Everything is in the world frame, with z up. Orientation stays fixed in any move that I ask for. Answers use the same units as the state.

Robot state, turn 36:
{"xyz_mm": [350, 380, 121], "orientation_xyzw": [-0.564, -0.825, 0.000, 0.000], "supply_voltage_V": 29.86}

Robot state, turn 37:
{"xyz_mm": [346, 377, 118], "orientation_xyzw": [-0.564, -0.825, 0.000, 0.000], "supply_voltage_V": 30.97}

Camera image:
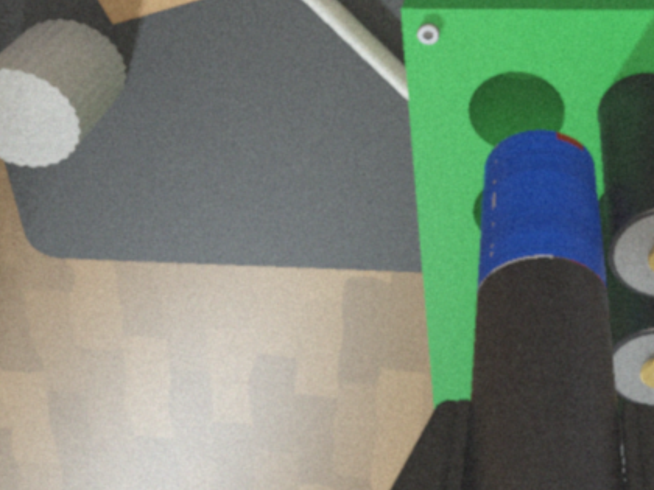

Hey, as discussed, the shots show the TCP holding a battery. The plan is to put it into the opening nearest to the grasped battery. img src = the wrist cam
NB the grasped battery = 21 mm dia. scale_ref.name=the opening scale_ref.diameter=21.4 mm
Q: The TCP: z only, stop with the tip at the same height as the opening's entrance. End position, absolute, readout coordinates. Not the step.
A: [346, 377, 93]
